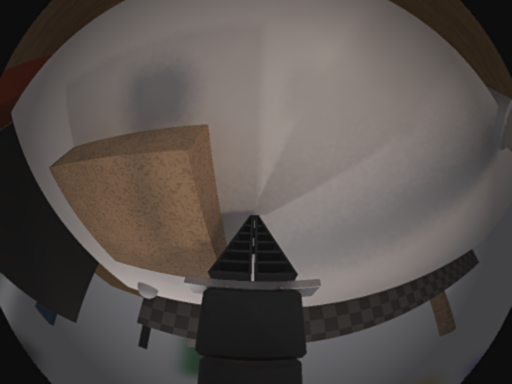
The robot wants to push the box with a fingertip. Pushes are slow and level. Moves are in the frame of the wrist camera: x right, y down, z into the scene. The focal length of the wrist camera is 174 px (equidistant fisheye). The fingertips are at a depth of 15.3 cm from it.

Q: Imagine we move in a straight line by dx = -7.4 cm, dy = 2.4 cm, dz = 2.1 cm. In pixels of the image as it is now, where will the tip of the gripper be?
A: (186, 237)

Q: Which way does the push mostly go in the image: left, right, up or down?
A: left

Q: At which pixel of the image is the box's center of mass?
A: (137, 218)

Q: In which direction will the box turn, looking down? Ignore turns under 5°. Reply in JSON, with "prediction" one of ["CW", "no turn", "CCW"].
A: {"prediction": "CW"}

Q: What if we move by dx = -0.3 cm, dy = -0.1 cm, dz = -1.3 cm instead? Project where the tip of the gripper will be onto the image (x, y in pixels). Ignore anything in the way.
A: (250, 222)

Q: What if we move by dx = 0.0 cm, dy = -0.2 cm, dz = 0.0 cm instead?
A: (254, 218)

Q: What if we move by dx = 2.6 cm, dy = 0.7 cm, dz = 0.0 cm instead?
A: (283, 228)

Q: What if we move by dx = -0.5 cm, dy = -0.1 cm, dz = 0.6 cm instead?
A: (249, 218)
